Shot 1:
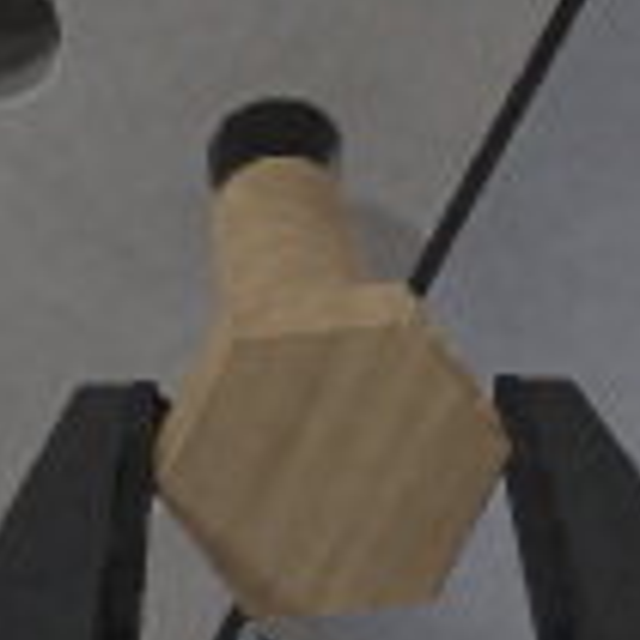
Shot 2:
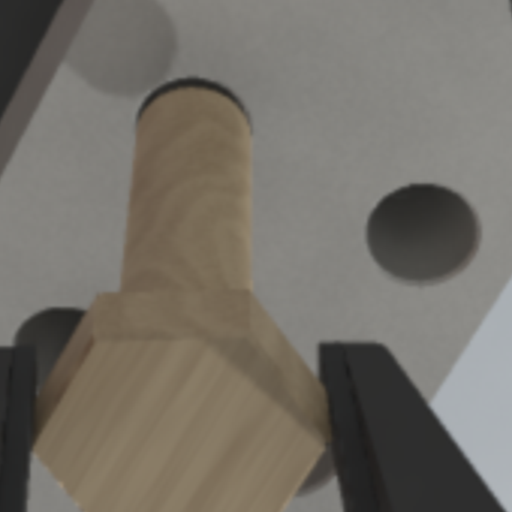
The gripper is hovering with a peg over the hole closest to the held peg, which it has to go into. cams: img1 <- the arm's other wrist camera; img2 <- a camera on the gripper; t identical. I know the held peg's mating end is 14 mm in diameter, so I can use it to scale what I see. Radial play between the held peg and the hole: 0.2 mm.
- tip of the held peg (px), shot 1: (280, 220)
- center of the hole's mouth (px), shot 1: (278, 163)
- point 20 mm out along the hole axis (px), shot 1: (287, 242)
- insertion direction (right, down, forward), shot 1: [-0.07, -0.22, 0.97]
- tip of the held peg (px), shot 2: (193, 138)
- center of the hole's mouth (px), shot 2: (191, 130)
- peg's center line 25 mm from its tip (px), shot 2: (187, 258)
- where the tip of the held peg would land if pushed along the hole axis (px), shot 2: (192, 108)
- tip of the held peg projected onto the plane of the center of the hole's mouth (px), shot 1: (277, 190)
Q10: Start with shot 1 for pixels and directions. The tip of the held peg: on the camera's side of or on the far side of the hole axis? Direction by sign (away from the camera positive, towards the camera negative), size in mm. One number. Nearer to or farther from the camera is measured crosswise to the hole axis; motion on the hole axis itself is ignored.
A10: 3
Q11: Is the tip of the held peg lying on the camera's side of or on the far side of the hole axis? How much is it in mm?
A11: 3 mm to the far side
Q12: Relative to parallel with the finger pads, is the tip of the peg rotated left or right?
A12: left
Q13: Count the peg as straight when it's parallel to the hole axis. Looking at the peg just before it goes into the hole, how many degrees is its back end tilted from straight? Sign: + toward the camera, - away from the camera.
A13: +3°
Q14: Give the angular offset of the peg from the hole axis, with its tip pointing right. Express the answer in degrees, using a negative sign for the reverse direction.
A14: -2
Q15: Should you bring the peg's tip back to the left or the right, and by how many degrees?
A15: The right, 2°
